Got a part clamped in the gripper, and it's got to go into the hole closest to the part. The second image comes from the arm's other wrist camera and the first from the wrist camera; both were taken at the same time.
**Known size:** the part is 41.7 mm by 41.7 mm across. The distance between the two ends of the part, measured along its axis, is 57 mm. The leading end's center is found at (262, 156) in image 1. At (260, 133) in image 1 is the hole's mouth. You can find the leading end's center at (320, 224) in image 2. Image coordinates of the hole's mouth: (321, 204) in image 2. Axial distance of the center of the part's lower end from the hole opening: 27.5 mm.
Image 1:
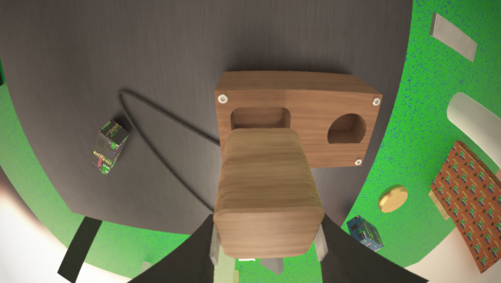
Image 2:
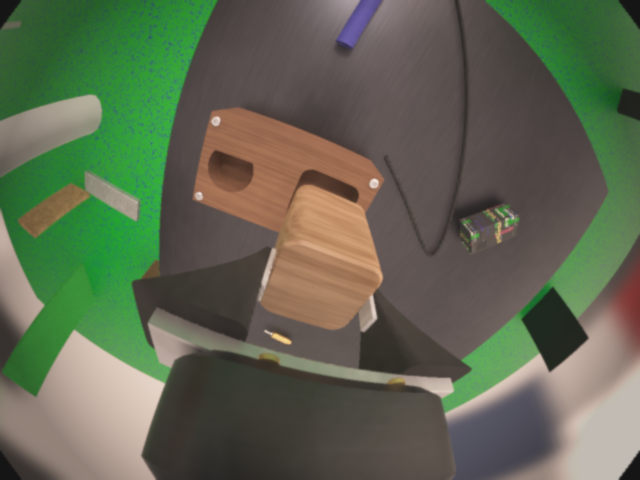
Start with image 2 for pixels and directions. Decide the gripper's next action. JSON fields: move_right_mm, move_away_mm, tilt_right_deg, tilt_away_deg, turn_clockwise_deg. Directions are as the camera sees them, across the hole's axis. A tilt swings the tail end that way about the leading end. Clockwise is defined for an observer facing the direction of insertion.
{"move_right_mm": 0.0, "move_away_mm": -0.3, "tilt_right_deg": 0, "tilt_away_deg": 0, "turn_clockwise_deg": 0}
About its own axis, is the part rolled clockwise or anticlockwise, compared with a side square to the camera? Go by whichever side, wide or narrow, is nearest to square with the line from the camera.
clockwise
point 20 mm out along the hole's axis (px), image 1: (262, 150)
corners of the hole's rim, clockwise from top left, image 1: (229, 107), (291, 107), (287, 156), (233, 157)
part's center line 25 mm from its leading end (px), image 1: (264, 186)
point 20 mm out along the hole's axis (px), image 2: (321, 218)
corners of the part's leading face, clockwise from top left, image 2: (302, 182), (366, 209), (336, 259), (279, 238)
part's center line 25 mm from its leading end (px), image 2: (319, 248)
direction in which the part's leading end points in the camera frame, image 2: [0.03, -0.54, 0.84]
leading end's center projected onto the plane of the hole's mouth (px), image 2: (321, 204)
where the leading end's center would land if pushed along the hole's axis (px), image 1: (260, 133)
